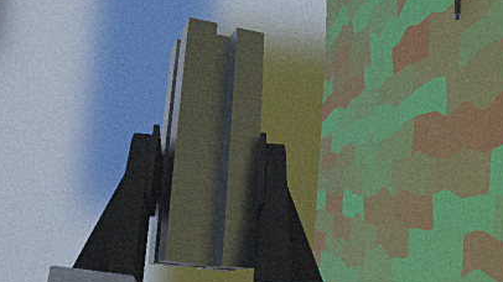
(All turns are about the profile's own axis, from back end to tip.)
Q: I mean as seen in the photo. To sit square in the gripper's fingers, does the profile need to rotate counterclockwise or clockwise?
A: Counterclockwise
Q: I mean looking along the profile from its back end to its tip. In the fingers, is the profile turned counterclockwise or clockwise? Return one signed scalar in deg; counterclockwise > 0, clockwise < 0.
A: -15
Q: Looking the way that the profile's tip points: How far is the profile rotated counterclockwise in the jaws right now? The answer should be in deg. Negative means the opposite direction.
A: -15
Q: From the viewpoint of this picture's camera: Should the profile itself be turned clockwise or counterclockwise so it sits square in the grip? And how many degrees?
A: Counterclockwise, 15 degrees
